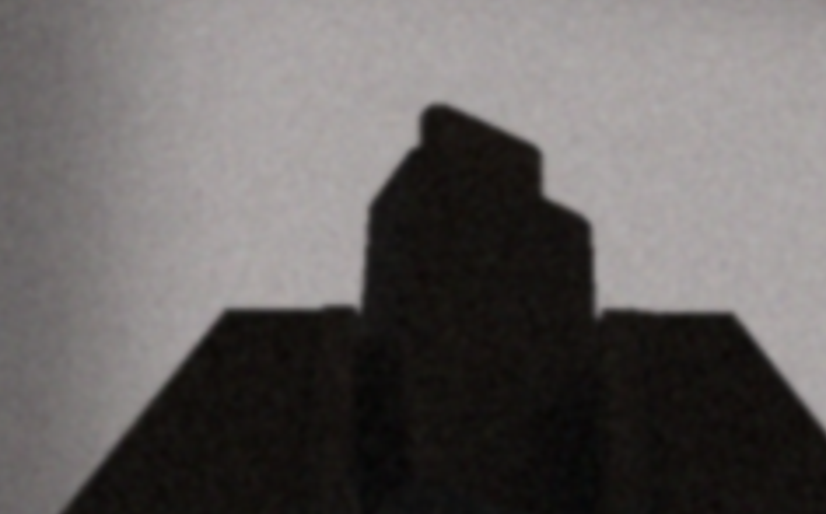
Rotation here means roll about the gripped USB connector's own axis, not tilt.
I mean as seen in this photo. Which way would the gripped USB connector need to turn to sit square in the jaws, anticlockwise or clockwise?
Anticlockwise
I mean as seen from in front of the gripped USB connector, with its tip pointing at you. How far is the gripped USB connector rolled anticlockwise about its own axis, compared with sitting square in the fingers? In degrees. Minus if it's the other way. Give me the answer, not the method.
+30
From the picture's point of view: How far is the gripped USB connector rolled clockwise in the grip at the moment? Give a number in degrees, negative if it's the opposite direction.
+30
